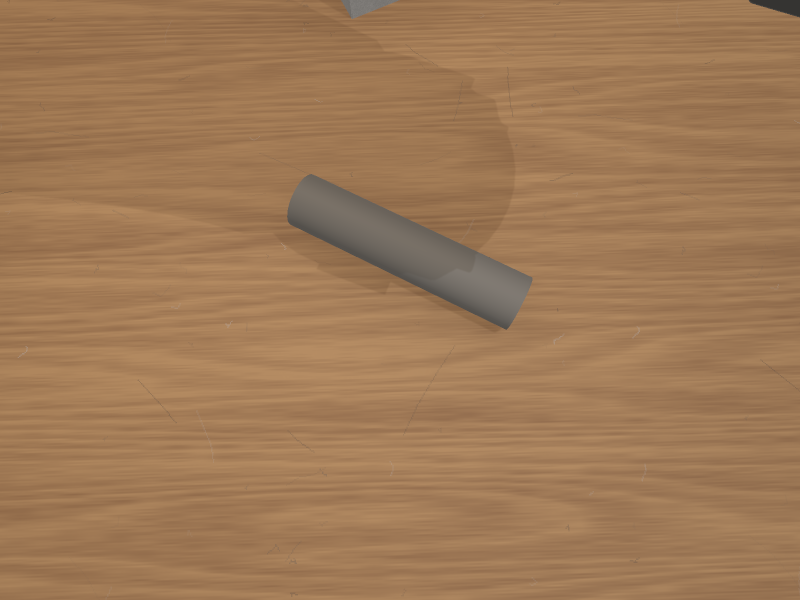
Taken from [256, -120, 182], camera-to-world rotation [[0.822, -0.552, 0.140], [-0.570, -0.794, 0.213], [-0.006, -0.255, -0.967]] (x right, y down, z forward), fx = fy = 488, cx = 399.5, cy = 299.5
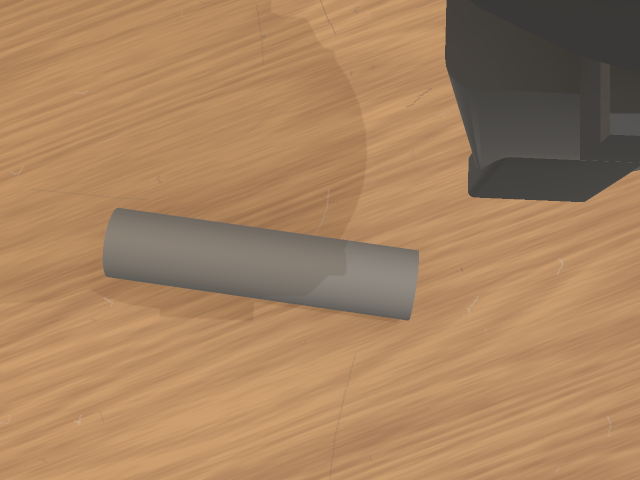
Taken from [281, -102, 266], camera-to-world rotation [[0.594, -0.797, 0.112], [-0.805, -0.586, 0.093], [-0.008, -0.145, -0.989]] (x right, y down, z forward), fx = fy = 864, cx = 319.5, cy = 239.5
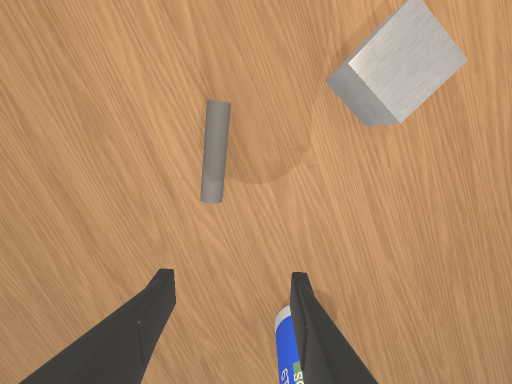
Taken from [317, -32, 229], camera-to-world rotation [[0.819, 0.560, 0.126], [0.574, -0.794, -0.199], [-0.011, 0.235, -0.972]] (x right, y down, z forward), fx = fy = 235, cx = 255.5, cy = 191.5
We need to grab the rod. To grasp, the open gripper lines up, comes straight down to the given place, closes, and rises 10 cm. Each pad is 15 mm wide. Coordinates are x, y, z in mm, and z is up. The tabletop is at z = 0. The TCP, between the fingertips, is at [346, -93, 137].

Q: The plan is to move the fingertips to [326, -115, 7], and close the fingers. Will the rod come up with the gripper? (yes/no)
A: no

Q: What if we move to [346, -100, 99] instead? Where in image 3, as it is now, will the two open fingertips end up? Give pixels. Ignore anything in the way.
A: [190, 256] and [275, 259]

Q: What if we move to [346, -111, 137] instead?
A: [155, 314] and [267, 317]

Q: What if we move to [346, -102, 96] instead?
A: [190, 256] and [273, 258]

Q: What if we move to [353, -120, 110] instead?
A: [177, 296] and [265, 298]

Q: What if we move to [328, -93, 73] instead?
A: [184, 217] and [257, 218]

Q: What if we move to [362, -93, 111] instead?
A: [215, 272] and [306, 274]

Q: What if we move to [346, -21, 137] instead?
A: [268, 154] and [402, 157]

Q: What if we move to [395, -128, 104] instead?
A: [230, 331] and [311, 333]
